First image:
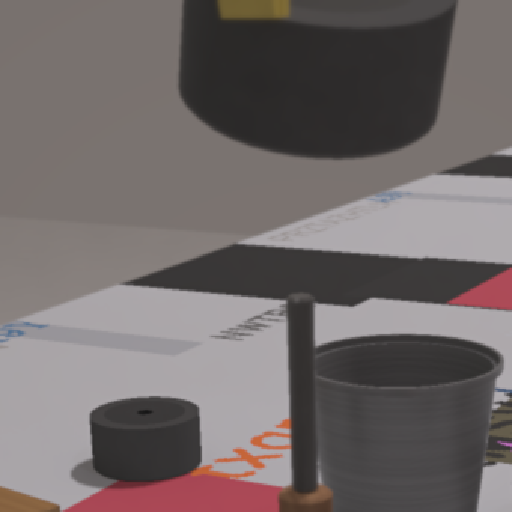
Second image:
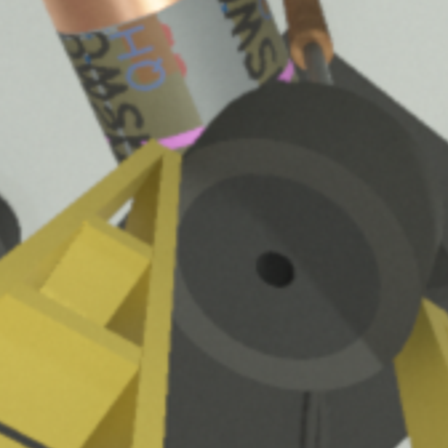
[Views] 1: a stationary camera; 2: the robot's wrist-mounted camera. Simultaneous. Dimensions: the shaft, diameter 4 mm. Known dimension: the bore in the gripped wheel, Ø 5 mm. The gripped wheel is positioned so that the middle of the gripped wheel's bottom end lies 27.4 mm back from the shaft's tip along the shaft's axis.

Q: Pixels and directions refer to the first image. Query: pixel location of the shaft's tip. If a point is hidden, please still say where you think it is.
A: [299, 295]

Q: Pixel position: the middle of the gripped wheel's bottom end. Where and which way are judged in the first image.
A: [308, 101]

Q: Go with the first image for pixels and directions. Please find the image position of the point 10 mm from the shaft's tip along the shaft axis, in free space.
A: [298, 225]

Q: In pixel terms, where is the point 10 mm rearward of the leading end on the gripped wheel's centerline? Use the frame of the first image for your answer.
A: [316, 29]

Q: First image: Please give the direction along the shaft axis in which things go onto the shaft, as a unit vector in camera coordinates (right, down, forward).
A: [0.02, 0.95, 0.32]

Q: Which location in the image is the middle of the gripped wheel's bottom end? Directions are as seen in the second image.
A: [315, 197]

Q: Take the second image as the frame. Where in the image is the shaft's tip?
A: [326, 111]

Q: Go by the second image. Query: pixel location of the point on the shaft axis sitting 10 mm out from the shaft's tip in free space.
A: [332, 136]

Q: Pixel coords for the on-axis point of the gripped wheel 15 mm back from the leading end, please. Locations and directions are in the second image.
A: [281, 257]

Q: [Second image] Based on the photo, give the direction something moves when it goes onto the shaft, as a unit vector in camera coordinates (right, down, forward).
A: [0.00, -0.29, 0.96]

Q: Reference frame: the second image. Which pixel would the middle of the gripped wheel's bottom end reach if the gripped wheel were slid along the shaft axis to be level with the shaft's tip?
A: [301, 117]

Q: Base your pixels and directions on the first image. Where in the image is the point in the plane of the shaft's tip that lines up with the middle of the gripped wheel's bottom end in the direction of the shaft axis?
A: [313, 301]

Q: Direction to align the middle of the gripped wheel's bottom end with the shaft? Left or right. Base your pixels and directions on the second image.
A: Right

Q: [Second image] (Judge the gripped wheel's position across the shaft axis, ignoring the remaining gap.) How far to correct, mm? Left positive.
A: -4.1 mm

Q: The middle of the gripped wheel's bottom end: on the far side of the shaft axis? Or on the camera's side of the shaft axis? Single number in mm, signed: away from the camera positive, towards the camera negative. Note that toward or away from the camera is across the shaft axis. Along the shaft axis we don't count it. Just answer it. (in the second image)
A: 0.3
